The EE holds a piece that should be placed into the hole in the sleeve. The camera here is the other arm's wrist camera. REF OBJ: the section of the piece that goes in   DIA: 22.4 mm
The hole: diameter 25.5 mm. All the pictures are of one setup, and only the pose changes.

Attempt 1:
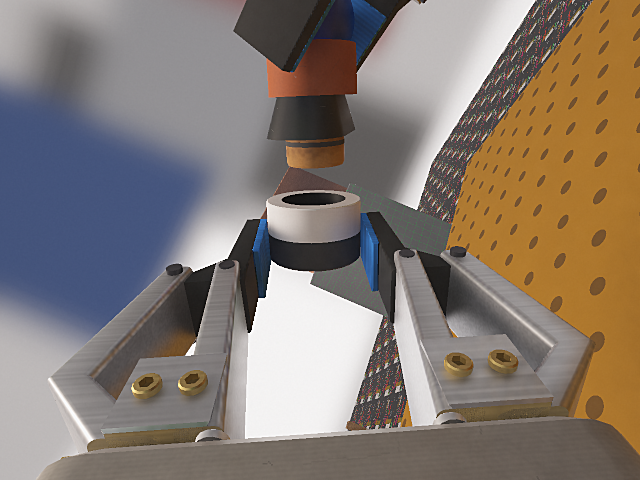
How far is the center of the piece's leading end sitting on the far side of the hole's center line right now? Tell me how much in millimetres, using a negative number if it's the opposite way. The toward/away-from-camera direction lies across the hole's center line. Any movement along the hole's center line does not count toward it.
1.5
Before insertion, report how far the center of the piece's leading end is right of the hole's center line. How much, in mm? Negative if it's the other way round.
1.3
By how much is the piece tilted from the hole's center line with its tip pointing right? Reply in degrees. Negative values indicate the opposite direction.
1

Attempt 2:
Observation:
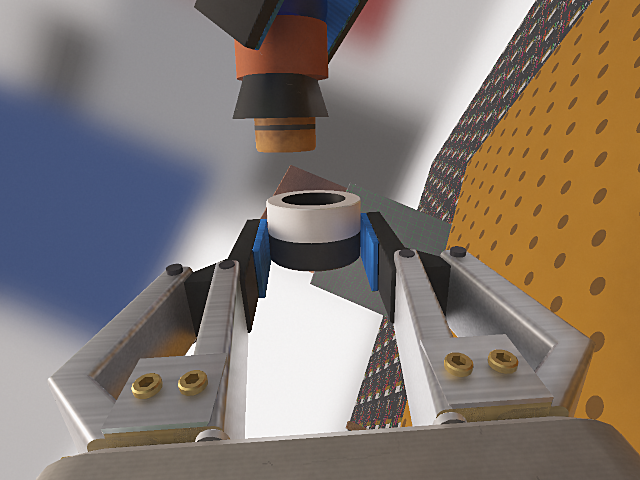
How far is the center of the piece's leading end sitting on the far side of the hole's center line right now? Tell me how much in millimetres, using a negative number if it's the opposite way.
-2.2
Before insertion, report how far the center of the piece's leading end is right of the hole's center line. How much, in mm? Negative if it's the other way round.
-9.8
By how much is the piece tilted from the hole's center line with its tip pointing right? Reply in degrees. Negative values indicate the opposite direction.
0

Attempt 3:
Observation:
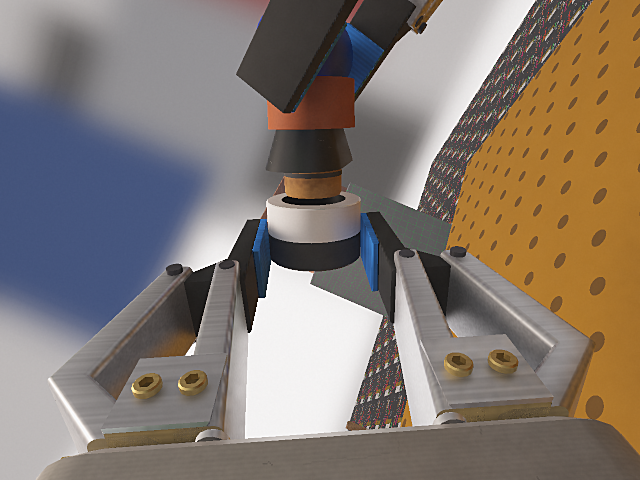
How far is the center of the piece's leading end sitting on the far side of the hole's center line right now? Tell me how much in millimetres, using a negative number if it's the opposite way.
0.0
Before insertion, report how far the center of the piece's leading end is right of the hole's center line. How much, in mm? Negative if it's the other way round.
0.0
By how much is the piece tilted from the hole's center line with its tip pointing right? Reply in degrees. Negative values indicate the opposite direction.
0

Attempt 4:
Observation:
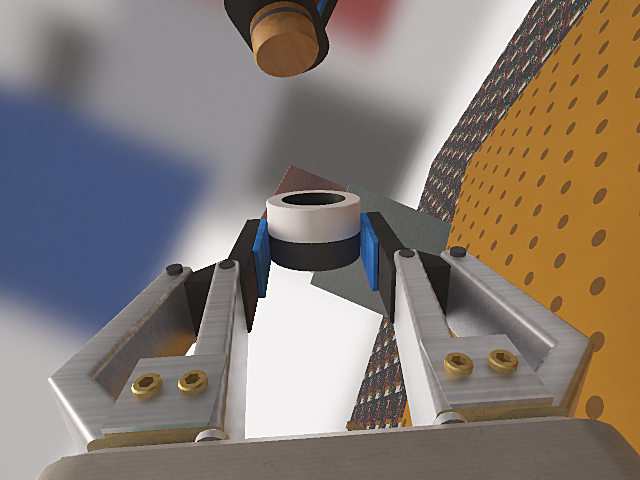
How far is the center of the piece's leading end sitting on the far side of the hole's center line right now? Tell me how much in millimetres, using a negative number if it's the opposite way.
-5.4
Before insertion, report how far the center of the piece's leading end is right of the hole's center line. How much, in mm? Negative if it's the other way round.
-7.9
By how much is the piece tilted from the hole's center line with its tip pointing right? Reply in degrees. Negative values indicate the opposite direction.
8

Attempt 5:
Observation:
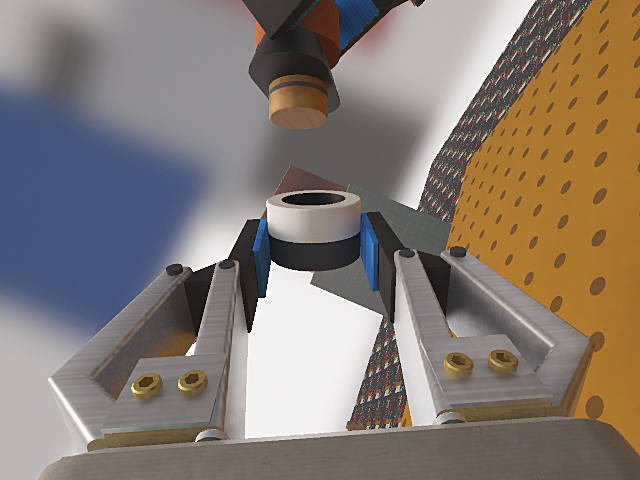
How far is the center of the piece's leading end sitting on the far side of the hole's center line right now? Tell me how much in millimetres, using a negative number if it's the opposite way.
2.1
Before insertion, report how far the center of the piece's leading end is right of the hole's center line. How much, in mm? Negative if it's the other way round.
-4.8
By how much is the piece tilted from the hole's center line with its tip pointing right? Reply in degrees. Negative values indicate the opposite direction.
-1

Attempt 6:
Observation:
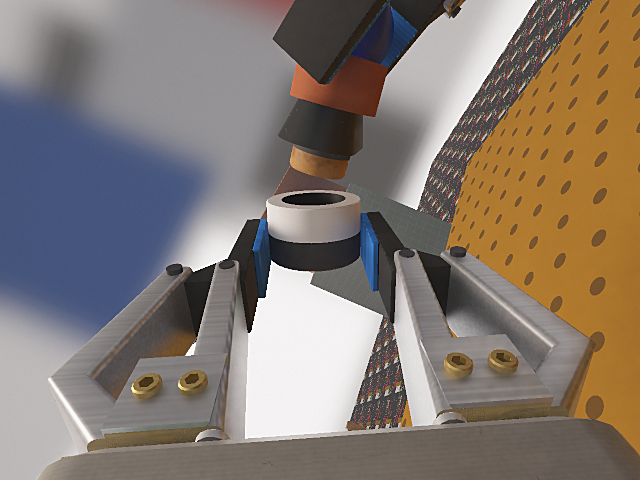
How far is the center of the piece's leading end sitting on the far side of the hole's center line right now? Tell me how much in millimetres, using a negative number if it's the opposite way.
1.3
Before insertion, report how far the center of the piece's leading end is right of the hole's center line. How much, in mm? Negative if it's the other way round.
1.6
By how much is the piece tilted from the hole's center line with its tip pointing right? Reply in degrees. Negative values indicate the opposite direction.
-15

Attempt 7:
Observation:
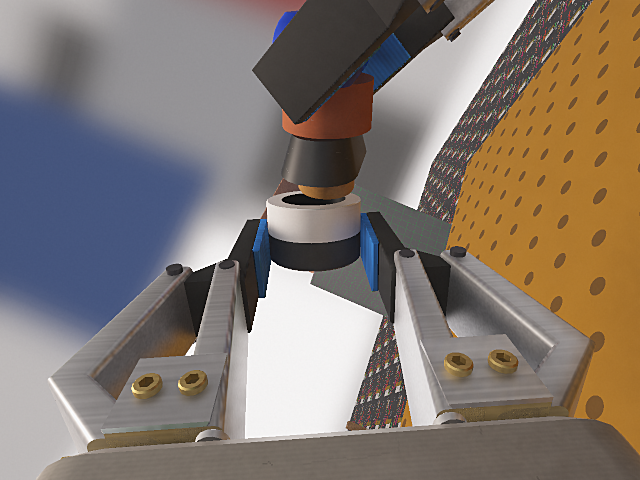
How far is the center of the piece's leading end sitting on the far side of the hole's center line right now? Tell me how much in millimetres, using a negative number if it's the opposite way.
2.7
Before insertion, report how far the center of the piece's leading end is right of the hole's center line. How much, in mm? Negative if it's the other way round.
5.1
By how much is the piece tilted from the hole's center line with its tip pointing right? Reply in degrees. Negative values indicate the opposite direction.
-1

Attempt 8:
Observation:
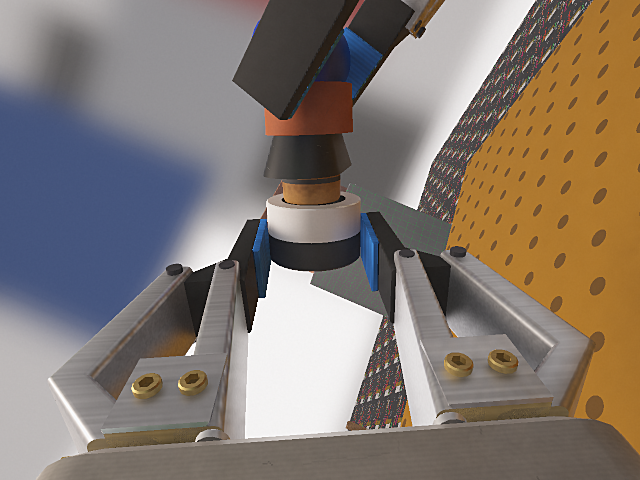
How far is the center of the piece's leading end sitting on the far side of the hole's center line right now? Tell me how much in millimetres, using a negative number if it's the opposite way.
-1.9
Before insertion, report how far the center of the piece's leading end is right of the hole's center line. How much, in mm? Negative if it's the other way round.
-0.6
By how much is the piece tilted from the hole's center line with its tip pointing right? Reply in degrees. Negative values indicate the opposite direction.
1
